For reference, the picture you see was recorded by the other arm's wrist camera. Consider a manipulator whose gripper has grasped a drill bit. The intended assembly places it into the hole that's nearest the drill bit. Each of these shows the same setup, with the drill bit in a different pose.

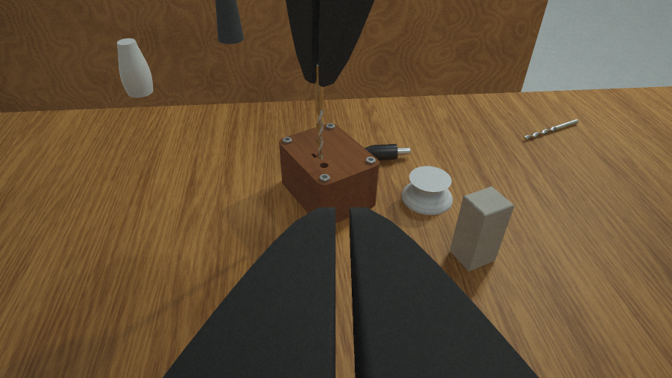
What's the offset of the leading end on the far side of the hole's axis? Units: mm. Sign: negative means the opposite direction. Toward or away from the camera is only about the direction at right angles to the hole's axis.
-3.1
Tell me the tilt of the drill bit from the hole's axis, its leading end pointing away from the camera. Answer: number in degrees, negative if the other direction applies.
0
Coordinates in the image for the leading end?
(320, 158)
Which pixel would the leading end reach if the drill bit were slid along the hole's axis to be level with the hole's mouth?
(320, 168)
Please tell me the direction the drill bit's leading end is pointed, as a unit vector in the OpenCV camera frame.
[-0.01, 0.77, 0.63]

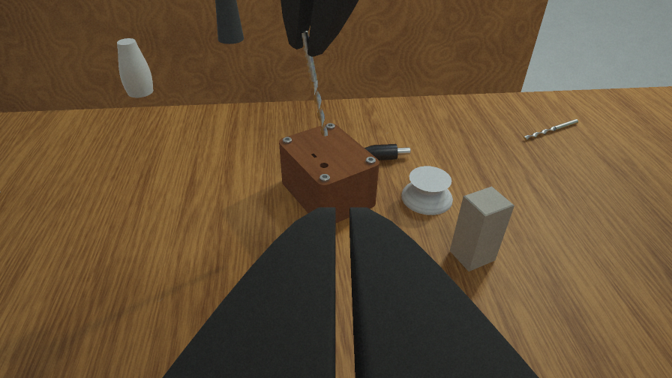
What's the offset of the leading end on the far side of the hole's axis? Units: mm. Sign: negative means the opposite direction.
2.3
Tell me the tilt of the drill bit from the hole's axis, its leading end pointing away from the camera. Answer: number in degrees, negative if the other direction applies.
-11
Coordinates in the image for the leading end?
(324, 135)
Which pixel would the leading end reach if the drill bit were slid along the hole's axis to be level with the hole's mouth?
(324, 163)
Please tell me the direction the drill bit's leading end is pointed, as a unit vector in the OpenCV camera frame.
[0.17, 0.87, 0.47]
